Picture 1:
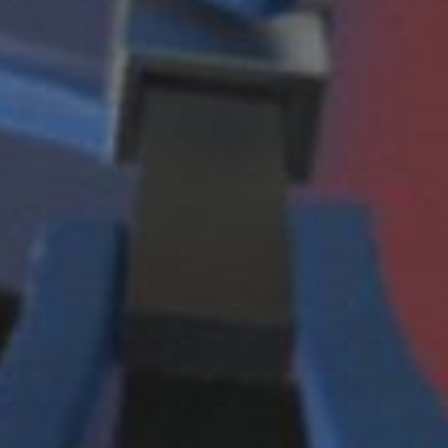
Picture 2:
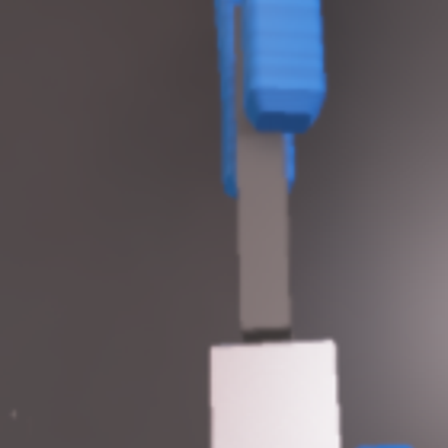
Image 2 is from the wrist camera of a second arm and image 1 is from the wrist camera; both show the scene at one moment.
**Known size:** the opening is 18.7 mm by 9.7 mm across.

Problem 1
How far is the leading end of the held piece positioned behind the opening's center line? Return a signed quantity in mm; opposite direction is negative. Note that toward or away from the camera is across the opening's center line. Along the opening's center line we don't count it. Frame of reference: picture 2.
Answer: -0.8

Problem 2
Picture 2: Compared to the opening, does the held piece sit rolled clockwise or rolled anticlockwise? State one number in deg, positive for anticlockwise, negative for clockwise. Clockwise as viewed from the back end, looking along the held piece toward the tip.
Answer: 0

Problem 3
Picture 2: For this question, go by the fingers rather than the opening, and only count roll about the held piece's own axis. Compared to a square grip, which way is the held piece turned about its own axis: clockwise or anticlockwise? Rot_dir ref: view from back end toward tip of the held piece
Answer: Clockwise
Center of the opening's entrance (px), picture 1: (216, 118)
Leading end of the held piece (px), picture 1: (210, 120)
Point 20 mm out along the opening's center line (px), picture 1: (215, 198)
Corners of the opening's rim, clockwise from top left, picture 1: (139, 68), (305, 88), (292, 168), (128, 148)
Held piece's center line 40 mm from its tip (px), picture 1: (207, 304)
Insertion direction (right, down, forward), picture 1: [-0.03, -0.28, 0.96]
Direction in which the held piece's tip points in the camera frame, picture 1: [-0.03, -0.28, 0.96]
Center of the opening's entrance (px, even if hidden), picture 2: (277, 371)
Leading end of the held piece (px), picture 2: (269, 349)
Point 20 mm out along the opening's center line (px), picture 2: (272, 225)
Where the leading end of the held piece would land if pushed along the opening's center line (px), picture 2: (269, 369)
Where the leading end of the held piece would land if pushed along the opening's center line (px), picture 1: (210, 110)
